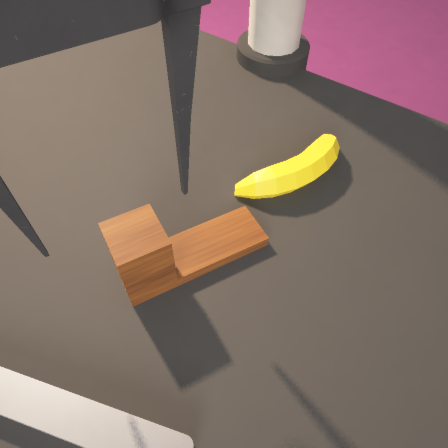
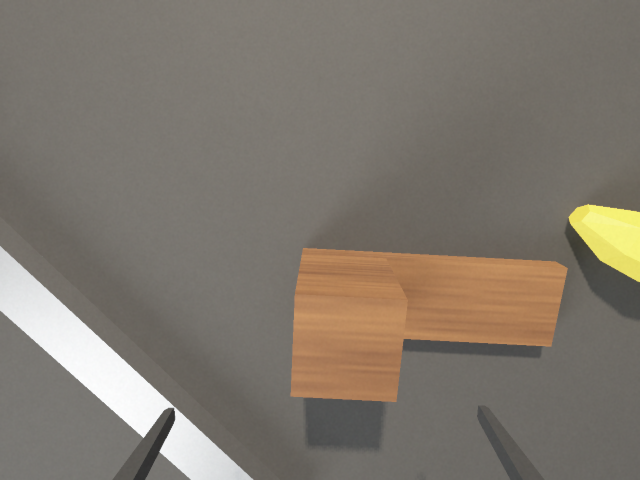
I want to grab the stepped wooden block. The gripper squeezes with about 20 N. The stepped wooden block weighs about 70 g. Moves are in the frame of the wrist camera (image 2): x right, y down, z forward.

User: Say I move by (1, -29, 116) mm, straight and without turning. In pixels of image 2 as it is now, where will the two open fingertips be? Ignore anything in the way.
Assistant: (248, 276) and (400, 275)

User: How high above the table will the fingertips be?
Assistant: -36 mm

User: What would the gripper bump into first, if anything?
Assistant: The stepped wooden block
